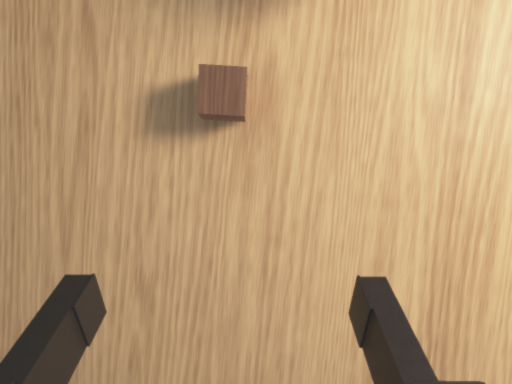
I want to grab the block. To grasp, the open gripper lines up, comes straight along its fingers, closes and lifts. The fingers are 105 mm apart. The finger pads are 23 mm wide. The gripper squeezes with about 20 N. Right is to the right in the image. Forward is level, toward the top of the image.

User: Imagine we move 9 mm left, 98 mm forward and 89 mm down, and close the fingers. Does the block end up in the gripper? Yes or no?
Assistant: Yes
